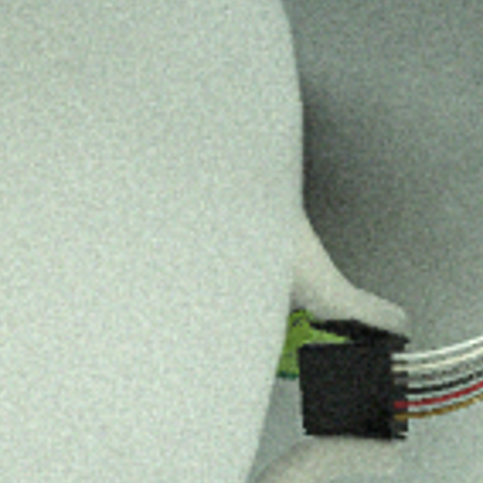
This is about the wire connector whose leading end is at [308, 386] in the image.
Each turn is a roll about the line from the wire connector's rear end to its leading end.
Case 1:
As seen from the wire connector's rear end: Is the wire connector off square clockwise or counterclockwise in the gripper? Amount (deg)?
14 degrees counterclockwise
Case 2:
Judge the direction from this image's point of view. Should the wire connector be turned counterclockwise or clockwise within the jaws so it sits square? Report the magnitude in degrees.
14 degrees clockwise
